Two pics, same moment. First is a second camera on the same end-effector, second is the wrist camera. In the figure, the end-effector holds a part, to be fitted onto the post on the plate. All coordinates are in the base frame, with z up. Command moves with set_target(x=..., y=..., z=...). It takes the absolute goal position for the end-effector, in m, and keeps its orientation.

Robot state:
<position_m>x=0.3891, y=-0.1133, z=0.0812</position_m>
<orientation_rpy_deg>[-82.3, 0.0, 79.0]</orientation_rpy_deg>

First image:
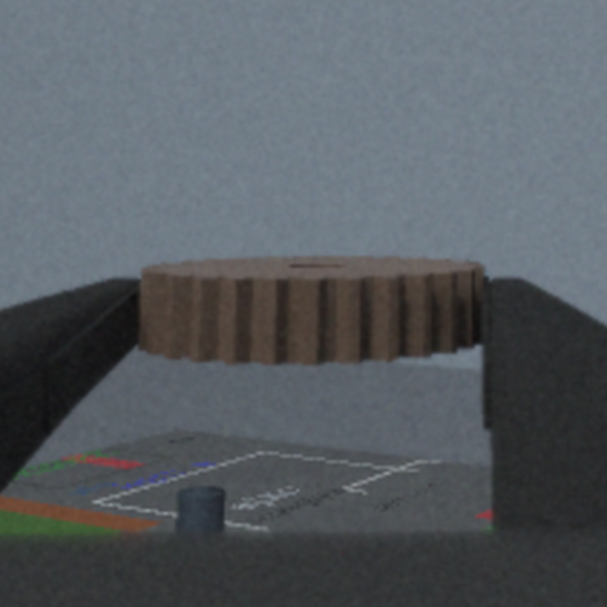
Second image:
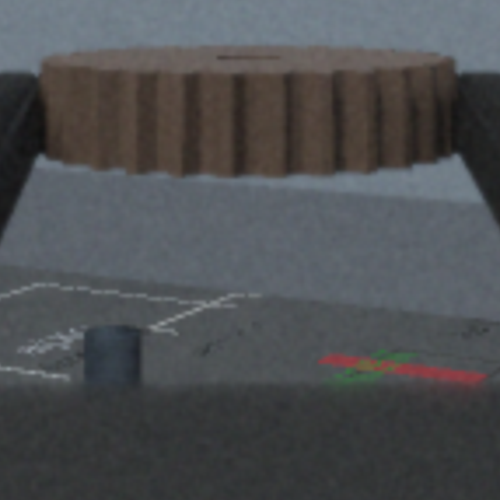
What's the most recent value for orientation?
[-82.3, 0.0, 79.0]

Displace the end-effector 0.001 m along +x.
set_target(x=0.3901, y=-0.1133, z=0.0812)
